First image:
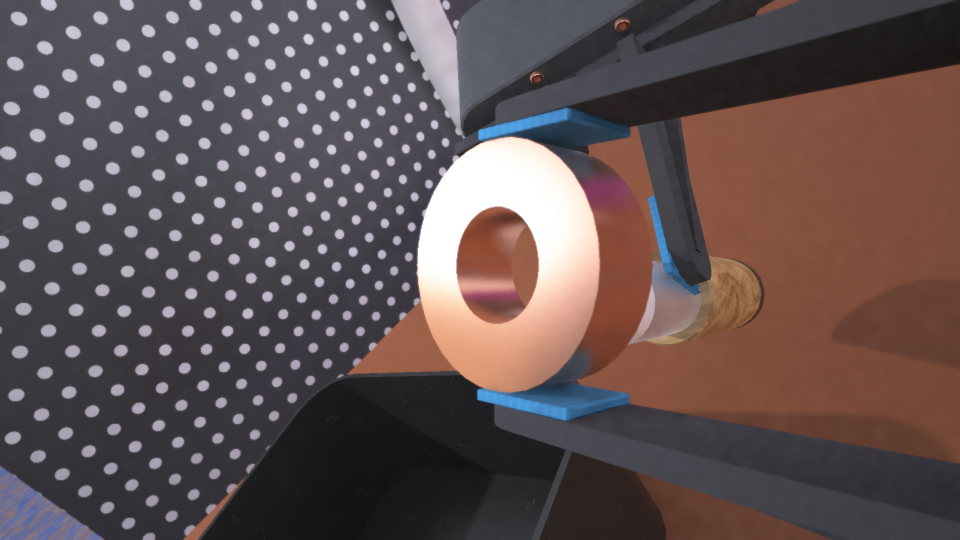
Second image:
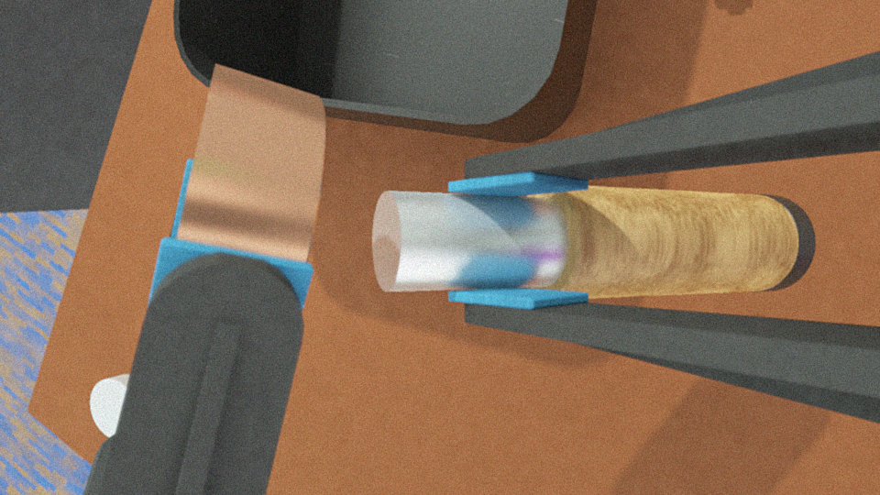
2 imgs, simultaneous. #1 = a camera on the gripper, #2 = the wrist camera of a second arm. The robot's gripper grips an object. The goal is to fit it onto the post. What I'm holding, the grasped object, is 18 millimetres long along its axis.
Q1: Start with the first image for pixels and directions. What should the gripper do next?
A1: Swing the object's back end 12° to the near side, pivoting on its leading end. Shift the object 9 mm toward the bottom of the picture and 5 mm to the near side. Then slide it straight on.
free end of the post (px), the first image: (611, 302)
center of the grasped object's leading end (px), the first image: (550, 265)
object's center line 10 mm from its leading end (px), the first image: (520, 265)
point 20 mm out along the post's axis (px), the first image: (576, 304)
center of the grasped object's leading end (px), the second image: (285, 230)
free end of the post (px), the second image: (385, 241)
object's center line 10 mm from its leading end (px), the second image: (231, 219)
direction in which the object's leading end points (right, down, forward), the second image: [0.88, 0.19, 0.43]
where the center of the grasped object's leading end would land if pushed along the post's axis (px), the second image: (399, 232)
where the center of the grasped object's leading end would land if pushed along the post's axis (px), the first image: (592, 267)
